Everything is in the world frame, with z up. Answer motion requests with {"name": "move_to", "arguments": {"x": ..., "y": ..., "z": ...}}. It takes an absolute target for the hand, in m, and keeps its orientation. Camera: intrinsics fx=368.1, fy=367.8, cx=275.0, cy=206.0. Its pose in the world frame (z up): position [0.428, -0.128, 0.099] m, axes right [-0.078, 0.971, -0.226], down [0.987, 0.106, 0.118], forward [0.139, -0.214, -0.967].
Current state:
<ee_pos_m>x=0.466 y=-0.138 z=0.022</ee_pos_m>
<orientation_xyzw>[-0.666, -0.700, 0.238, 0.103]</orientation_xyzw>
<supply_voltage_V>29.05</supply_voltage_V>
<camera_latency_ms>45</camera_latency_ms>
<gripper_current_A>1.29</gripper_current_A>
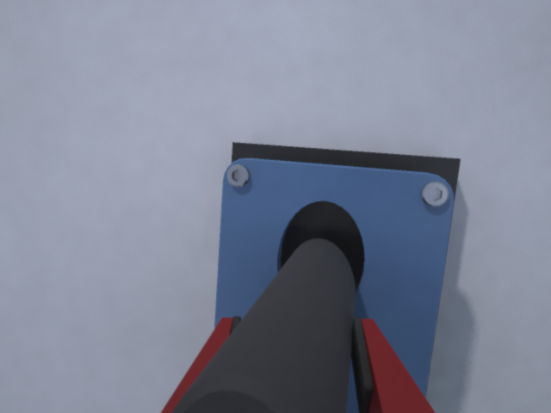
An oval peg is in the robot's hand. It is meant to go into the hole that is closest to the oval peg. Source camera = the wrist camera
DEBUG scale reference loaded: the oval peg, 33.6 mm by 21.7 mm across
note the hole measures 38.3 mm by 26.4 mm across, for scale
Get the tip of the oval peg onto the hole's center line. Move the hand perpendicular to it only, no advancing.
{"name": "move_to", "arguments": {"x": 0.458, "y": -0.139, "z": 0.022}}
